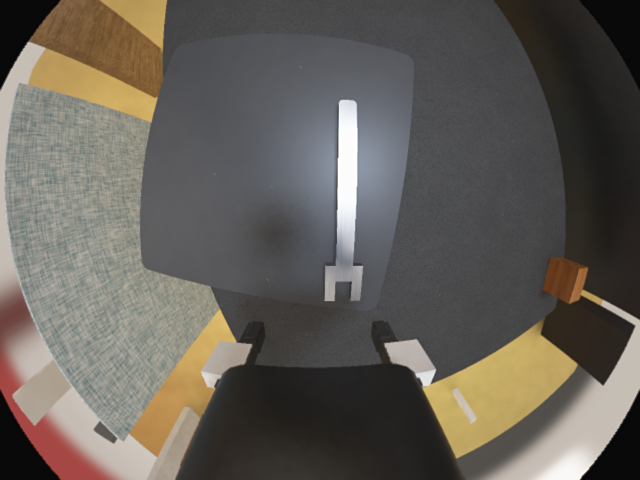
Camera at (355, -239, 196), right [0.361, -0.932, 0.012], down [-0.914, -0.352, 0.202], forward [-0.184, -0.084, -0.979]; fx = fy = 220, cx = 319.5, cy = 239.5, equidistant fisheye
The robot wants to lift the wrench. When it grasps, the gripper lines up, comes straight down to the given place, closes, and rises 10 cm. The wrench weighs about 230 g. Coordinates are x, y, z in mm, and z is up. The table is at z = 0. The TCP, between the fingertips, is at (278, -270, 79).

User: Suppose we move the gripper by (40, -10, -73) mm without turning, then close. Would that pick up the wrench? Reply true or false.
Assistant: true

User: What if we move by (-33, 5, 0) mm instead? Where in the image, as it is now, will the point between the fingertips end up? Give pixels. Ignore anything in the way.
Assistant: (295, 362)

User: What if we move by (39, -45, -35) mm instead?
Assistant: (390, 279)

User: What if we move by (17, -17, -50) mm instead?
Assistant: (344, 286)

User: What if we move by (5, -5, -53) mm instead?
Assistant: (325, 292)
